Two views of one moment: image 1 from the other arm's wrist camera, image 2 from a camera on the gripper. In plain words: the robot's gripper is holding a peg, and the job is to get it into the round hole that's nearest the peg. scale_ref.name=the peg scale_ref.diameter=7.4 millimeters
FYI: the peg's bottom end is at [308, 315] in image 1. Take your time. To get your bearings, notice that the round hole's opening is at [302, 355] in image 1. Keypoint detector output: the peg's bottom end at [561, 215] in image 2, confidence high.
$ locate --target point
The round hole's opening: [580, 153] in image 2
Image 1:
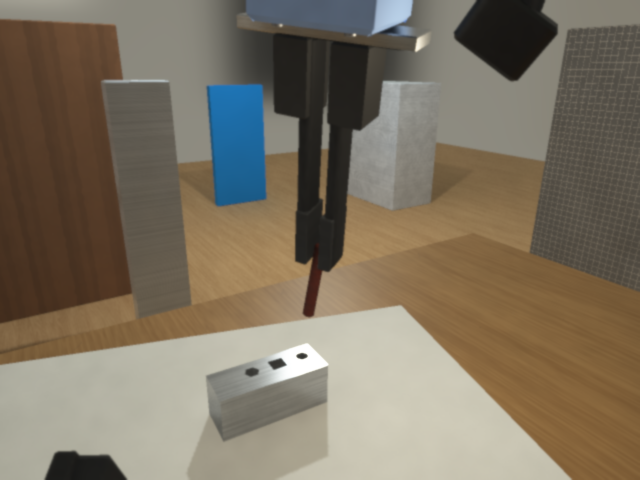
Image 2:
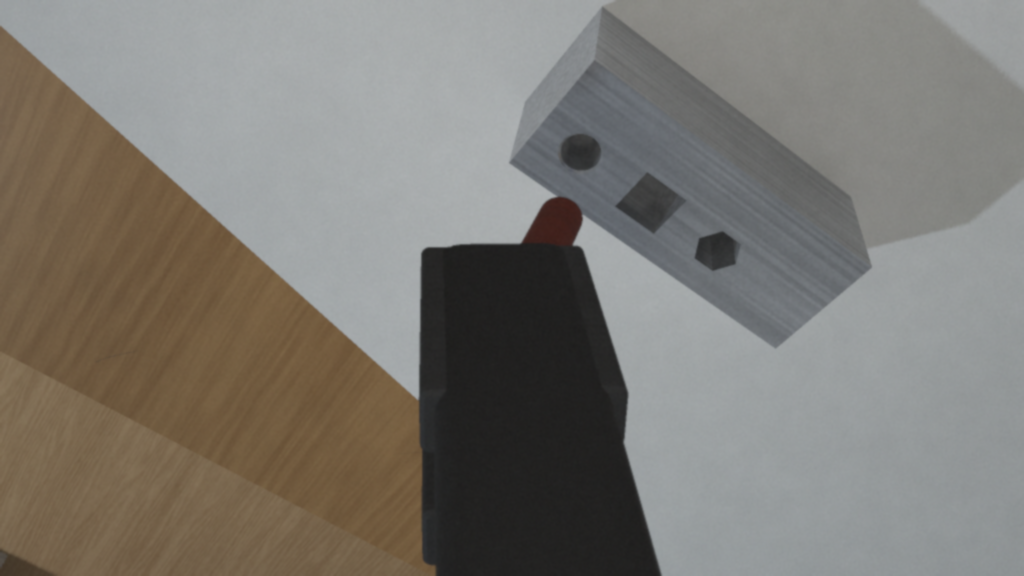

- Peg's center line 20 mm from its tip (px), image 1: [313, 285]
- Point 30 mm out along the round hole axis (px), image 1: [301, 314]
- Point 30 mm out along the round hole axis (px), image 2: [568, 235]
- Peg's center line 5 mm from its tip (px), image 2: [555, 227]
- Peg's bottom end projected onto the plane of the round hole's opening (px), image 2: [574, 135]
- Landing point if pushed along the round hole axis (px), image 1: [308, 356]

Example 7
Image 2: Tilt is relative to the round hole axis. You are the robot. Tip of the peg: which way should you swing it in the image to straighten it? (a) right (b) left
b

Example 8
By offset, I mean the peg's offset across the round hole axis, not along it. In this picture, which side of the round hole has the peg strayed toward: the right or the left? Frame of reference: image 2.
It has strayed toward the left.

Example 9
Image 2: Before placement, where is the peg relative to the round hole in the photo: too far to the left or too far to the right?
It's too far to the left.

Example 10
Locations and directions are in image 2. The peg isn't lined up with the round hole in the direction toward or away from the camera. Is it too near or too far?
Too near

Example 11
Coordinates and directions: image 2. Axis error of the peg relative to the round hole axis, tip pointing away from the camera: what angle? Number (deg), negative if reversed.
+7
